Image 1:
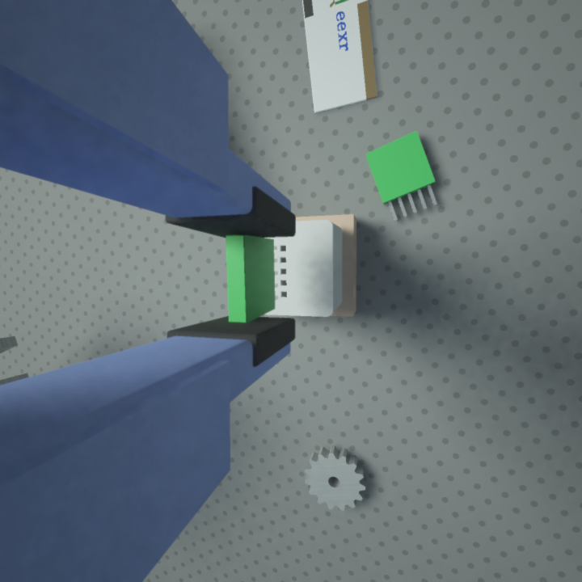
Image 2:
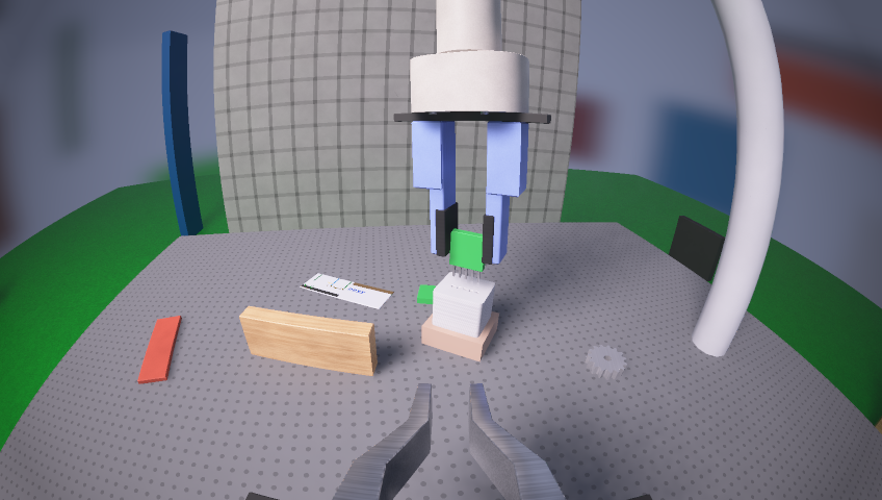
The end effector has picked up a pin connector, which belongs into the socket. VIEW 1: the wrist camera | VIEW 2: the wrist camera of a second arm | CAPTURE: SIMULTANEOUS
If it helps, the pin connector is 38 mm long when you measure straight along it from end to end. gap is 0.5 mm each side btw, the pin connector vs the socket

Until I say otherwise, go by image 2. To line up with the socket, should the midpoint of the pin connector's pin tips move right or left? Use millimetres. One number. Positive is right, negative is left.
0.1
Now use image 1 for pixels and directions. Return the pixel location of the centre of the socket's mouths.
(283, 271)
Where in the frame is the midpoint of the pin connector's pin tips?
(276, 272)
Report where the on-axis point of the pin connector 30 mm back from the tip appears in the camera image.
(246, 277)
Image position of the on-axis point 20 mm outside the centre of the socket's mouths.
(268, 274)
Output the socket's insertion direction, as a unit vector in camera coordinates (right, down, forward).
[0.27, -0.11, 0.96]
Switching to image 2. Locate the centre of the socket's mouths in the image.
(464, 289)
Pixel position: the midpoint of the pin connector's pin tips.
(465, 278)
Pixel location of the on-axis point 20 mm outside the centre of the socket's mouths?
(466, 266)
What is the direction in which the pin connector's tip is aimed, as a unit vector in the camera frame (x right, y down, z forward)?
[-0.04, 0.91, 0.42]
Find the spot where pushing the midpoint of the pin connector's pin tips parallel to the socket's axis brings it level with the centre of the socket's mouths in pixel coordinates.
(464, 289)
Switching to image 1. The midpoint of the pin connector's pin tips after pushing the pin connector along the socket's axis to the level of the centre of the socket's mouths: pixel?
(283, 271)
